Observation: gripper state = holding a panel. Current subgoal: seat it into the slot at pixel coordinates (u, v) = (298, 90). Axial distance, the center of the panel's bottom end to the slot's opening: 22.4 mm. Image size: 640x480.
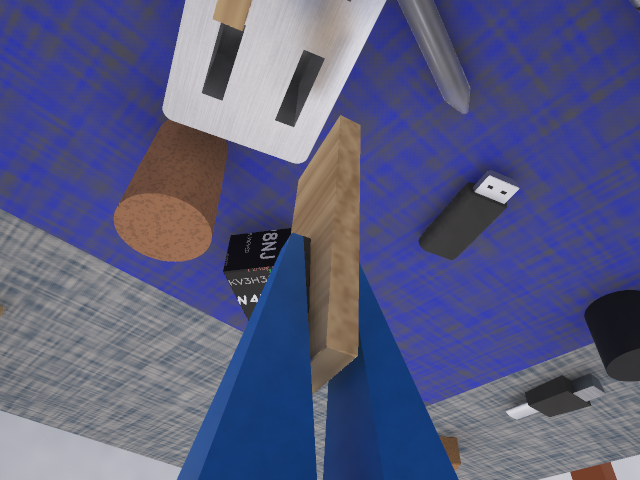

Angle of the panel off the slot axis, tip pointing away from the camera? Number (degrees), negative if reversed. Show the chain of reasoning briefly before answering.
If it were straight, the panel would be seen about 36° from end-on
It's seen about 36° from end-on
Its back end leans 36 - 36 = 0°
Answer: 0
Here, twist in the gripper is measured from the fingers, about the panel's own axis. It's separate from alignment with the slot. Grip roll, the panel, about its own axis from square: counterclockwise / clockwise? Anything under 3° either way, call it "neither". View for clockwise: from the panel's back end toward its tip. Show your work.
Across its tip, its midline runs from (318, 148) to (337, 157)
Square in the fingers, that would run from (318, 149) to (337, 157)
So it's rolled about 0°
Answer: neither
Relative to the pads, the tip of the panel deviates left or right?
right
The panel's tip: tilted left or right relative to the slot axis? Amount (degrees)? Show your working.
Tip at (327, 153)
50 mm back along its center line: (313, 325)
If it were straight, that would be at (322, 325)
The difference has a component of 9.4 px left
At about 5.73 px/mm, that's 9.4 / 5.73 = 1.6 mm
Its back end leans asin(1.6 / 50) = 2° that way, so its tip points right
Answer: 2° right
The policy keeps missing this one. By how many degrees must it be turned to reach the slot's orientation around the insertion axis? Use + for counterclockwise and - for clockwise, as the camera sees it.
5°
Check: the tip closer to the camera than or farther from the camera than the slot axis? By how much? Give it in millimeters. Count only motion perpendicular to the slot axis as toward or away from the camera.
3.4 mm farther
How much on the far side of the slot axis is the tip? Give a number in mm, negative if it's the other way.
+3.4
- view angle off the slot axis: 30°
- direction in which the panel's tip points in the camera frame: [0.06, -0.72, 0.69]
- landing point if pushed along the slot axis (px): (329, 104)
